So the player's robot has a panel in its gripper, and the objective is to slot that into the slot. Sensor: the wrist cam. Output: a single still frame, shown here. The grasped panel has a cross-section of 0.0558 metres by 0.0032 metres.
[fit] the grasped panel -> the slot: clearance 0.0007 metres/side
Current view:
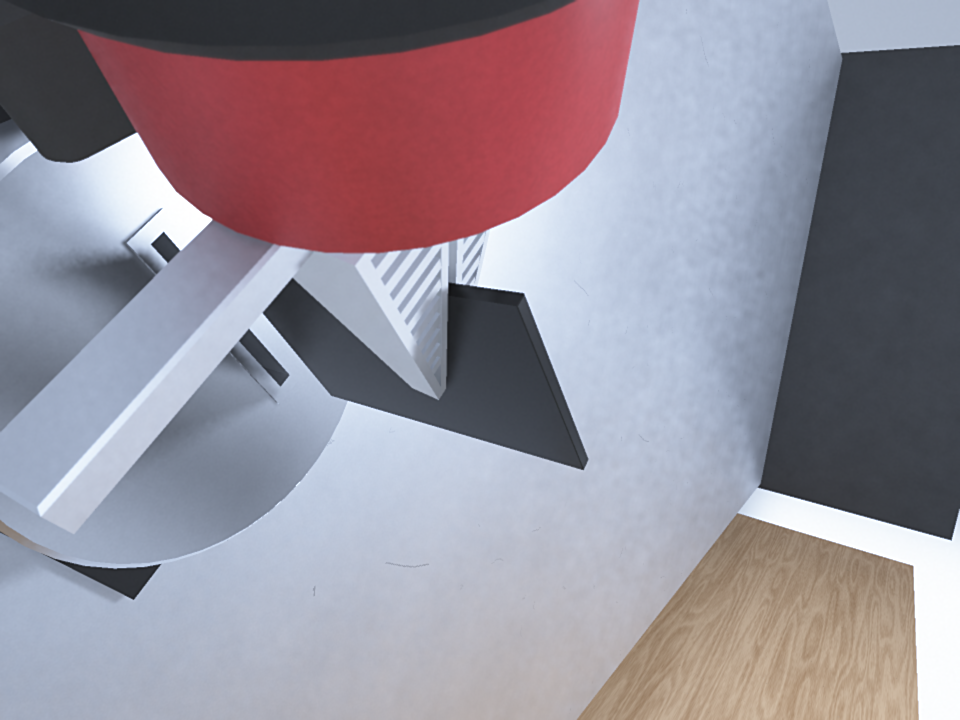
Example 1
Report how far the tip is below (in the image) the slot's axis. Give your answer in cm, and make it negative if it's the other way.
0.01
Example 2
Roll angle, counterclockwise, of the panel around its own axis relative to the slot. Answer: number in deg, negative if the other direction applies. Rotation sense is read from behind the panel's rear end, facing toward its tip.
0
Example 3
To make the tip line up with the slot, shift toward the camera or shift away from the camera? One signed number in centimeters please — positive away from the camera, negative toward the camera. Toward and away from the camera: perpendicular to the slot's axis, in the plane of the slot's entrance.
-0.83
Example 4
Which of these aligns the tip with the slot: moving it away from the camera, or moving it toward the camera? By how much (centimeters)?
Toward, 0.83 cm
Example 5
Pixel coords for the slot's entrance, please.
(228, 317)
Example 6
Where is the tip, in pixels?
(284, 331)
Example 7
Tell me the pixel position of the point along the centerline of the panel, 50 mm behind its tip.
(428, 364)
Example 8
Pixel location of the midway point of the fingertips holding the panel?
(436, 377)
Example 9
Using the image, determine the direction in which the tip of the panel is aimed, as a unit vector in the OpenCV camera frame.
[-0.83, -0.18, 0.53]
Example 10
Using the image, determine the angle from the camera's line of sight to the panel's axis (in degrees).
41°
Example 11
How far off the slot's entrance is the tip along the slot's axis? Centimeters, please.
1.32 cm
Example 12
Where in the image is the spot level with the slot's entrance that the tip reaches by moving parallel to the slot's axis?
(253, 323)
